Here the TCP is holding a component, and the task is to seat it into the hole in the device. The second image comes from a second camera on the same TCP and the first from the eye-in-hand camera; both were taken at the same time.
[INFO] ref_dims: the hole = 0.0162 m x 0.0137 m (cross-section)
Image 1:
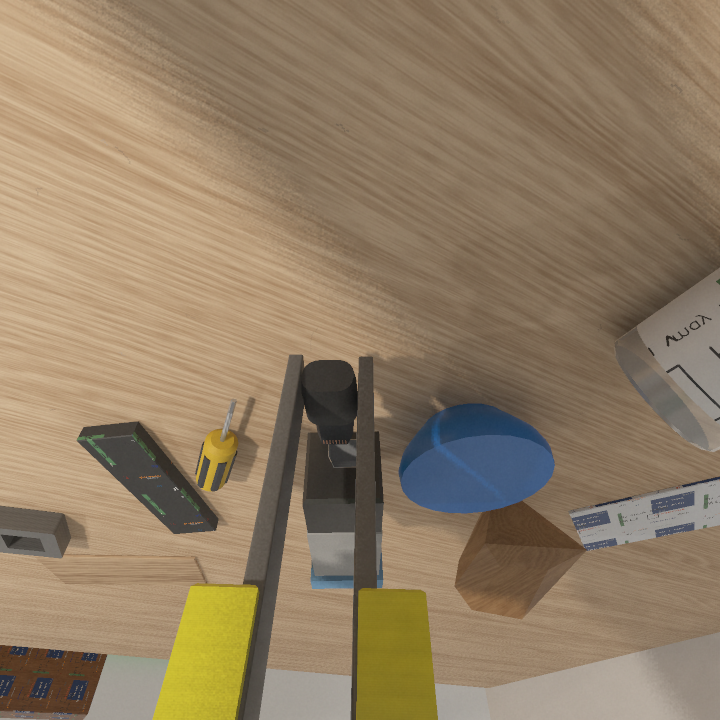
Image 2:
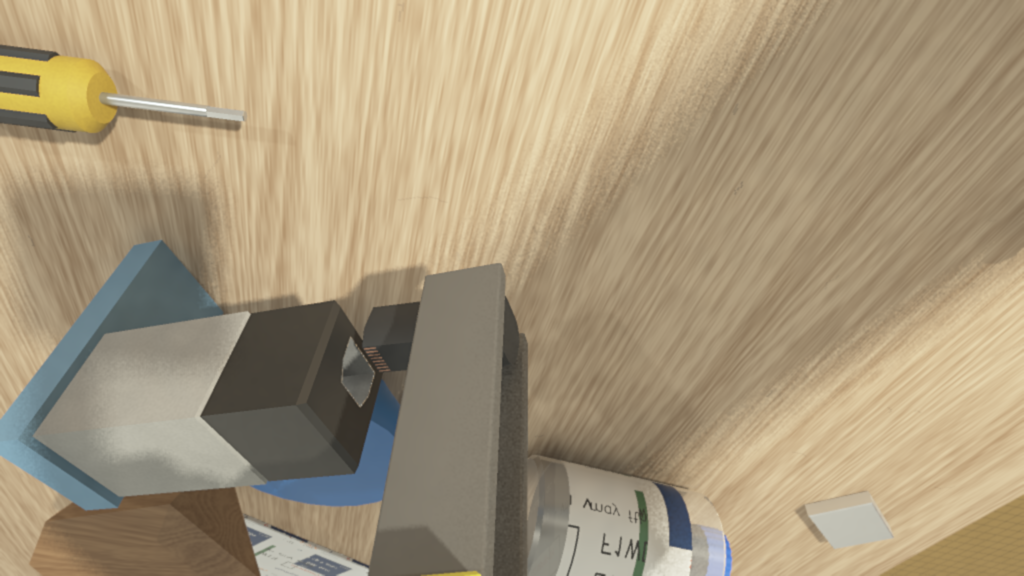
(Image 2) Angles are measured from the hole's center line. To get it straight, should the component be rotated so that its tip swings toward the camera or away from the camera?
Toward the camera
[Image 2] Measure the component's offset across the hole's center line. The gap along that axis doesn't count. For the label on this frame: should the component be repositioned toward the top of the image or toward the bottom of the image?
Bottom
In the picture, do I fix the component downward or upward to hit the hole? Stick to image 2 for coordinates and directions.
Fix it downward in the picture.
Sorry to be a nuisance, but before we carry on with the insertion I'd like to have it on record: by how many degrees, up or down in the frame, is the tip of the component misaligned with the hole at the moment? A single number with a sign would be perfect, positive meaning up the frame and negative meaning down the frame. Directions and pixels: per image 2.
+2°
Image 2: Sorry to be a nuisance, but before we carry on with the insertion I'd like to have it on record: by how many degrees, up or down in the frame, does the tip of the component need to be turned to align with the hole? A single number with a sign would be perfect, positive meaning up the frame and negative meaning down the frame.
-2°
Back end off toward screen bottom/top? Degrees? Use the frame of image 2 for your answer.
Toward screen bottom, 2°
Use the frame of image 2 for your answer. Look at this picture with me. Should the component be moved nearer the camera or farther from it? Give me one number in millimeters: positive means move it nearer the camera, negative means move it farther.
+0.7 mm
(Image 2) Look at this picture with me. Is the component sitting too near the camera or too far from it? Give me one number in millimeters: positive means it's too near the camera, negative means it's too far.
-0.7 mm
